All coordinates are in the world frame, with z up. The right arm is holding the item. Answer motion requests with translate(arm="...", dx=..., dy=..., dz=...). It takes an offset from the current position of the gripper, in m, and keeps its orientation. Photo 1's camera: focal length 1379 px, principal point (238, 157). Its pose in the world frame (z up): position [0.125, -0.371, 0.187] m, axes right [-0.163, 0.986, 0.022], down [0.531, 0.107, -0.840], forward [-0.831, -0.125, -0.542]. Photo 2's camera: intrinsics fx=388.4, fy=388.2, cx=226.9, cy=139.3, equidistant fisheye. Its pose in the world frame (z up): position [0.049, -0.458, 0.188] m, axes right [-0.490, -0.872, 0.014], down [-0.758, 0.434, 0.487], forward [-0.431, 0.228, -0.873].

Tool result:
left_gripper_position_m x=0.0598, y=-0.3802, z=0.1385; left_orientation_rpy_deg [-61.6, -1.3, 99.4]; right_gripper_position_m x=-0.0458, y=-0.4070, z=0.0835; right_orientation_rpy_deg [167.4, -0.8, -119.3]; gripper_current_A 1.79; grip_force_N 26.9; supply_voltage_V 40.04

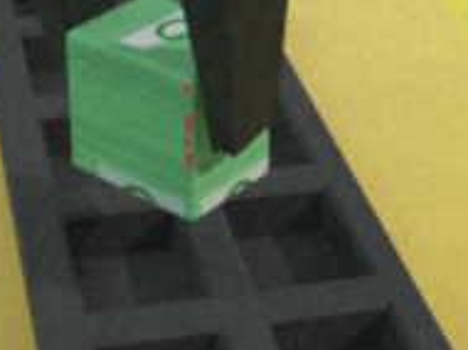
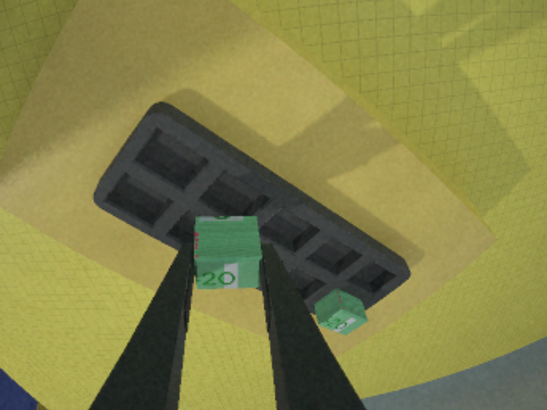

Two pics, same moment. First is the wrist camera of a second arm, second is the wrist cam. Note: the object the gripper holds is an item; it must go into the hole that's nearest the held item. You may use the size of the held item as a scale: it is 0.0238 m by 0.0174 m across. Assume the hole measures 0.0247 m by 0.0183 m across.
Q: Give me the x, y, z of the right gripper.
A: x=-0.0458, y=-0.4070, z=0.0835

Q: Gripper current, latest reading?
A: 1.79 A
